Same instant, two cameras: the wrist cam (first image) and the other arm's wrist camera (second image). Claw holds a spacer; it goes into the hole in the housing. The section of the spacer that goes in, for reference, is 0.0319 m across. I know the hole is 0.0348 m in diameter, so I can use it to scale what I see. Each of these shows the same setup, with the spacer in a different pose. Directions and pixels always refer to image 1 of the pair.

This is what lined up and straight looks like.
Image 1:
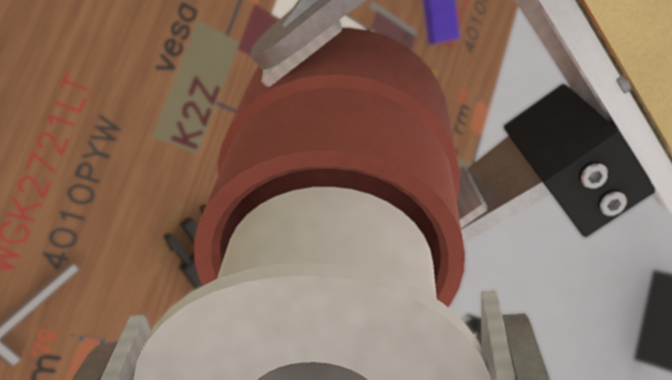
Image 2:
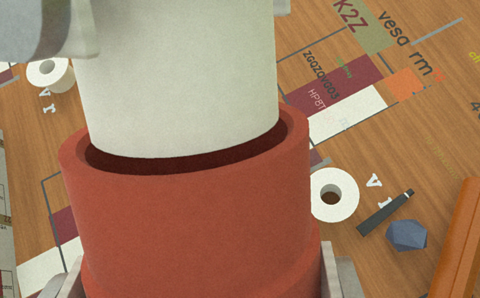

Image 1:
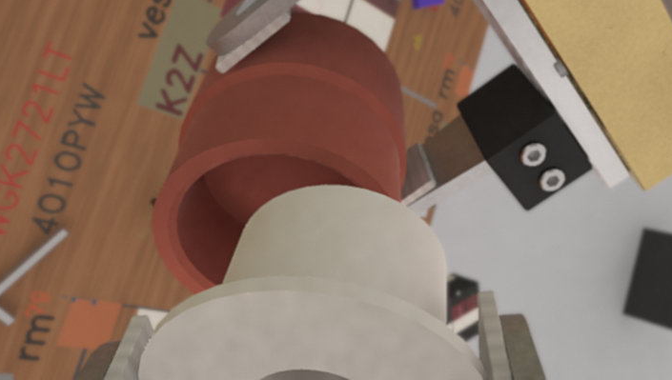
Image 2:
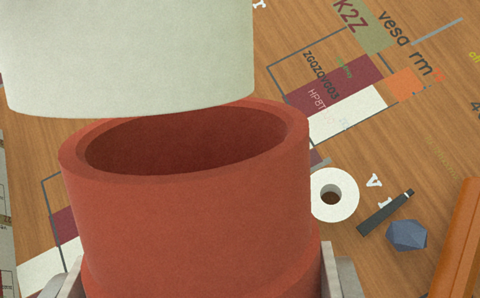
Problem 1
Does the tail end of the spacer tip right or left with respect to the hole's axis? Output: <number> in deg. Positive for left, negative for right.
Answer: 5
